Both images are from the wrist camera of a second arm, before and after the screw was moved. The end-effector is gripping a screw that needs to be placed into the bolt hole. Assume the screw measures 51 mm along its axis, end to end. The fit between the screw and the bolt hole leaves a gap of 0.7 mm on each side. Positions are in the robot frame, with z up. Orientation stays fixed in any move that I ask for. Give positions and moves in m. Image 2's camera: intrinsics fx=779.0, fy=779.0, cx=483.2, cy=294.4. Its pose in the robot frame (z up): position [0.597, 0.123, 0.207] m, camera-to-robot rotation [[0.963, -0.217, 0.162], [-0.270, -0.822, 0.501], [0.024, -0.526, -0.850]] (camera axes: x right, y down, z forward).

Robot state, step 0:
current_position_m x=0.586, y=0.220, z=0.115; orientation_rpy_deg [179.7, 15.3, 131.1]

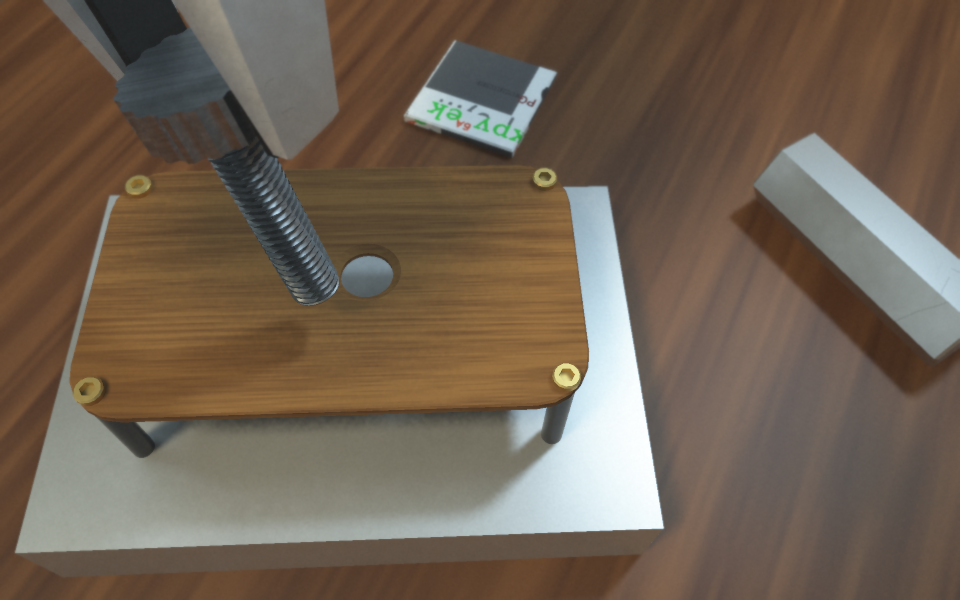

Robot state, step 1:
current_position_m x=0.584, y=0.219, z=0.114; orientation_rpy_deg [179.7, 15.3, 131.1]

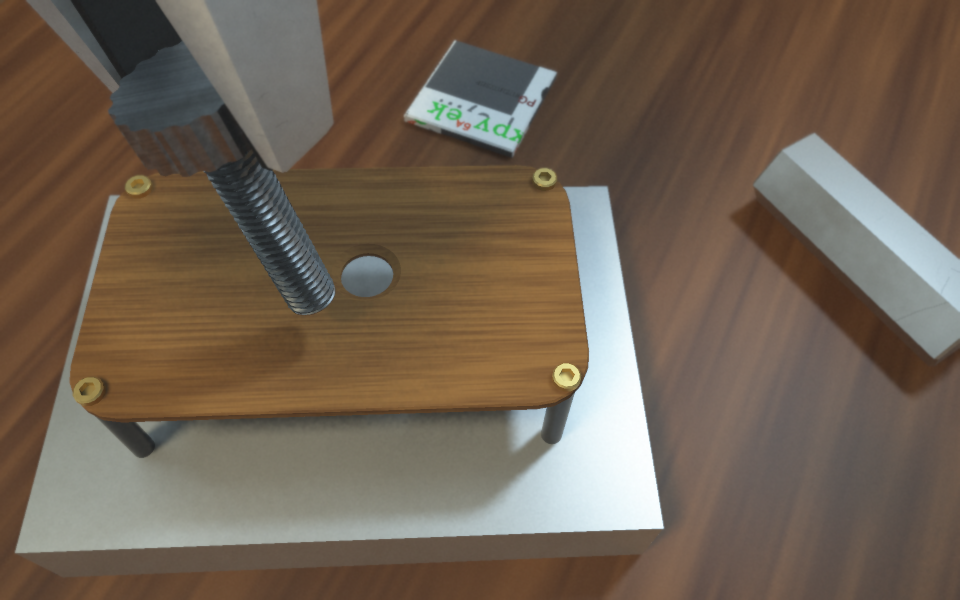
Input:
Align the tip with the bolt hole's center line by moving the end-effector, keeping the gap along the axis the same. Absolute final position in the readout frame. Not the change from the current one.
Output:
x=0.596, y=0.230, z=0.114

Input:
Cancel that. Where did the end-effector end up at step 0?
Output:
x=0.586, y=0.220, z=0.115

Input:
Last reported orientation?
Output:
[179.7, 15.3, 131.1]
